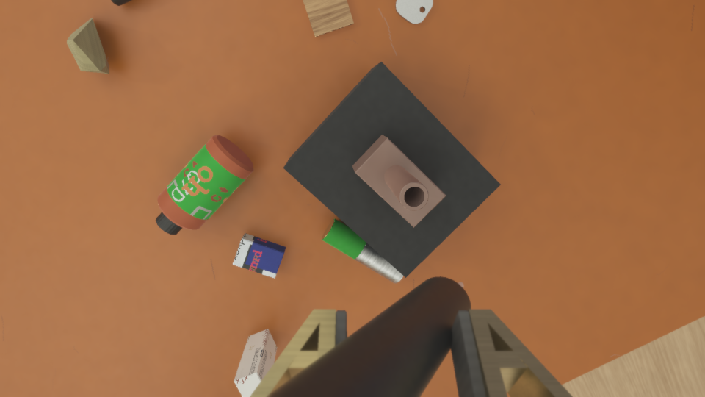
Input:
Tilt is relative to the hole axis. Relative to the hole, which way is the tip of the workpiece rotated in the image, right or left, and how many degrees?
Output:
Right, 29 degrees
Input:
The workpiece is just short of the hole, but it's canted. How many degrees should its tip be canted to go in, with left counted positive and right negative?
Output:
+29°
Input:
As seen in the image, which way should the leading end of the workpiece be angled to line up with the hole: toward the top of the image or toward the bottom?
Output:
top
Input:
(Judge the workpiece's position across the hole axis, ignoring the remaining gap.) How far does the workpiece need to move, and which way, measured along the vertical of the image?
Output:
10.9 mm toward the top
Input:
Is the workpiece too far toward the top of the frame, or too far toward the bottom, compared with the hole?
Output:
Too far toward the bottom
